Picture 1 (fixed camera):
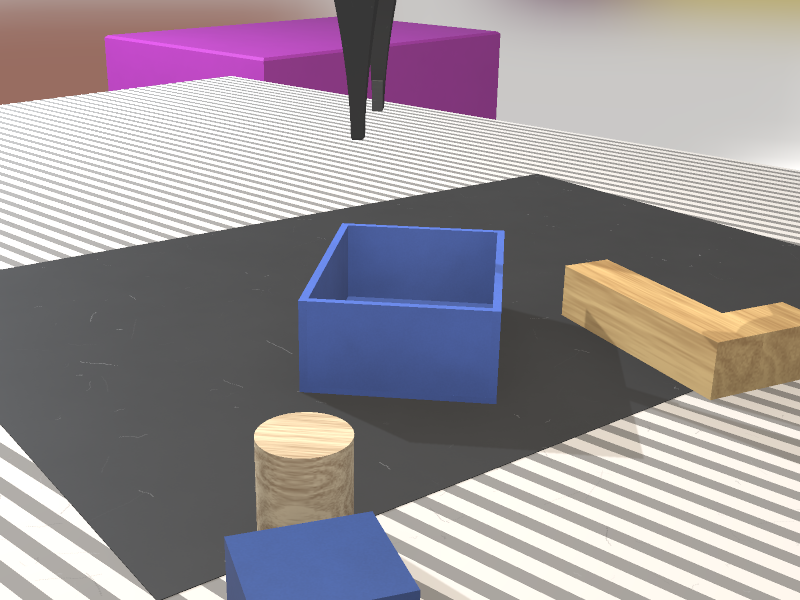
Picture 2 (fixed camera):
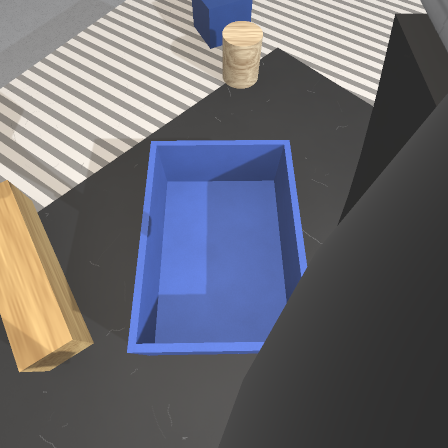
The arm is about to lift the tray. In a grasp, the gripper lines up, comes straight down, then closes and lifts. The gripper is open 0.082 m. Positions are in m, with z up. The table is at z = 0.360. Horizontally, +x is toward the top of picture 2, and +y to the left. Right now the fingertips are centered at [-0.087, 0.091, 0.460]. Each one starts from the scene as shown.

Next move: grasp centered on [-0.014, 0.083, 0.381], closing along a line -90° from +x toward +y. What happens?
It's held firmly, and lifts cleanly.

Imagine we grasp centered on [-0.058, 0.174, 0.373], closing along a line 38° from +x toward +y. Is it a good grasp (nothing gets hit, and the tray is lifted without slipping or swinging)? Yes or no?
No

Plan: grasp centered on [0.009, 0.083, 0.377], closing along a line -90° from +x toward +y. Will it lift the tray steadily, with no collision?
Yes

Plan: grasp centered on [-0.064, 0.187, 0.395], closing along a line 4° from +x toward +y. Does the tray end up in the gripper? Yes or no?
No

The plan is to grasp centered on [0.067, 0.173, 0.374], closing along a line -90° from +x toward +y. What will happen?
A finger hits the tray on the way in.

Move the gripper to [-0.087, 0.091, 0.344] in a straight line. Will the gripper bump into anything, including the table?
Yes

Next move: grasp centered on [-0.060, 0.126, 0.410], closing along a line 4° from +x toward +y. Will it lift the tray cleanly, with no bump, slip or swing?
No

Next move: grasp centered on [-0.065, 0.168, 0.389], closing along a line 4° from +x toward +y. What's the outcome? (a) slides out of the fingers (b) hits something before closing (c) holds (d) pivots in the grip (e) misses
b

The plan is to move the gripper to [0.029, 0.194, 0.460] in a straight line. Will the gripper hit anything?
No.

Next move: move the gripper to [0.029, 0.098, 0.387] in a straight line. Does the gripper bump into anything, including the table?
Yes
